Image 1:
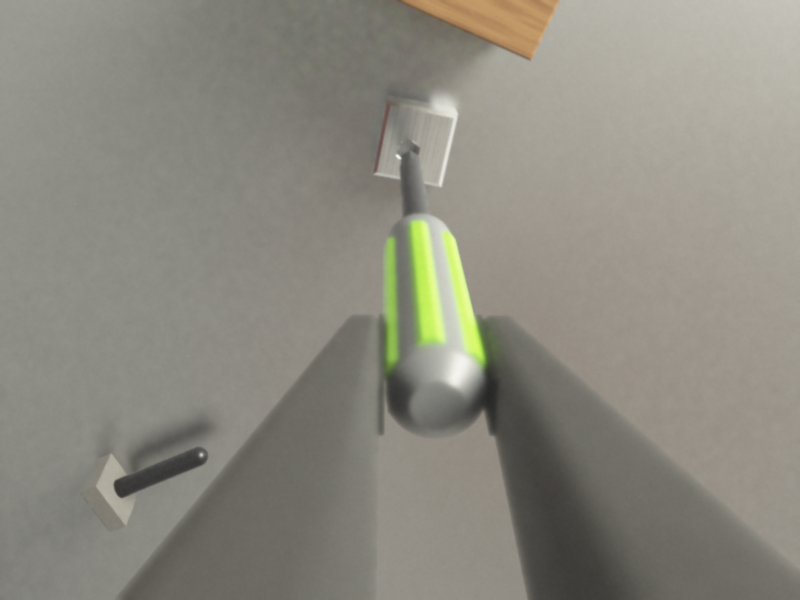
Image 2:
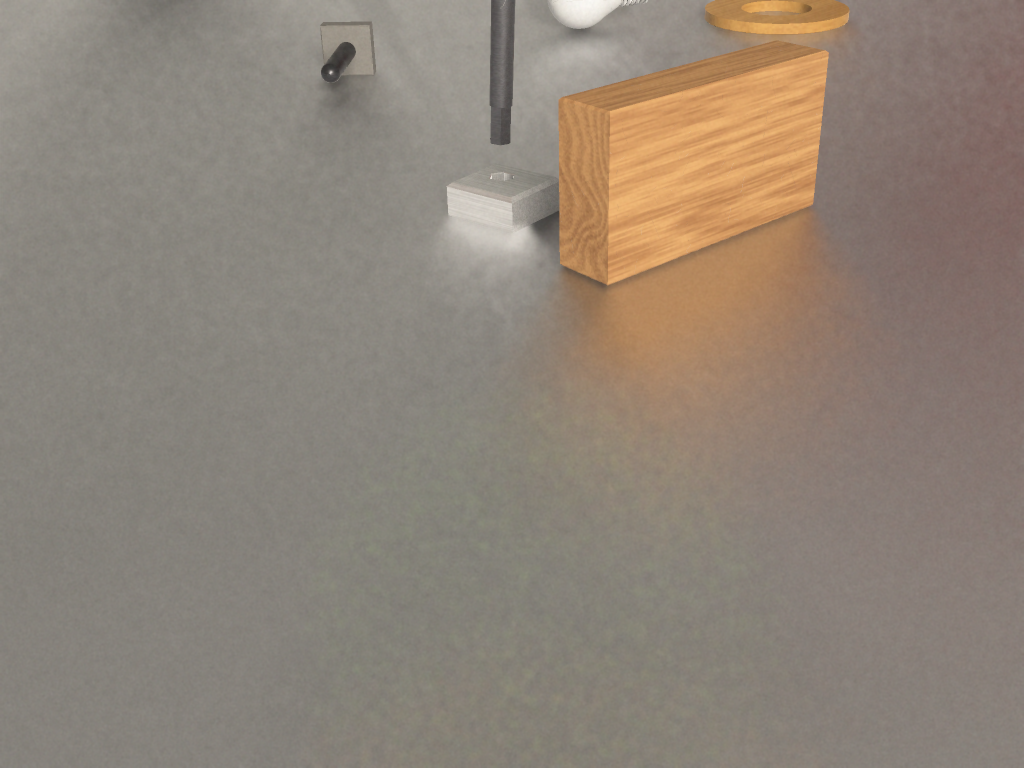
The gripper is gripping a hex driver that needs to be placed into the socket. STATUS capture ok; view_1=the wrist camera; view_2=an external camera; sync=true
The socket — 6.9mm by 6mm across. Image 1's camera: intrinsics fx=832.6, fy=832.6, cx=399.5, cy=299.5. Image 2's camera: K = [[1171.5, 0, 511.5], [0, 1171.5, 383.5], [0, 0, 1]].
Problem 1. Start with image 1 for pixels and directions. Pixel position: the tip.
(409, 160)
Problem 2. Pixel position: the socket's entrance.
(408, 151)
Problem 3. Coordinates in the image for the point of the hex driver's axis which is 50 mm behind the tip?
(415, 210)
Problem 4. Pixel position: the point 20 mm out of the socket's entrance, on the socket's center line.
(411, 170)
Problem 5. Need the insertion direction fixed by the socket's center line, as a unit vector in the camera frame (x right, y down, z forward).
[-0.04, -0.42, 0.91]
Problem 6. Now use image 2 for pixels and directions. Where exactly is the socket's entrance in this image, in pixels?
(501, 176)
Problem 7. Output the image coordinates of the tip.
(500, 142)
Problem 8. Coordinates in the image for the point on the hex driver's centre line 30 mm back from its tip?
(502, 25)
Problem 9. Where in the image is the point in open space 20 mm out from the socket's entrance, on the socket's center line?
(499, 102)
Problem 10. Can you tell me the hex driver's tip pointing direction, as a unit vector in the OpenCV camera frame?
[-0.03, 0.87, 0.49]
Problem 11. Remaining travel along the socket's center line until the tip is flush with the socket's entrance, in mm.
9 mm
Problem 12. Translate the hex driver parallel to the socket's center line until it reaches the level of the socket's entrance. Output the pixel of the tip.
(501, 176)
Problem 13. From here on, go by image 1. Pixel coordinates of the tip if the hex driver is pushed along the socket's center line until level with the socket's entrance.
(408, 151)
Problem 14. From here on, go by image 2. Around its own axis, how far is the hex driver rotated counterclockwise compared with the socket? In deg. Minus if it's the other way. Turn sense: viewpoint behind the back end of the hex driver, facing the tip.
11
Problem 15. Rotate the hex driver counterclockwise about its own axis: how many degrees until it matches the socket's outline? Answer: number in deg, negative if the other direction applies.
-11
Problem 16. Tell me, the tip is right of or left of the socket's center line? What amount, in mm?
0 mm
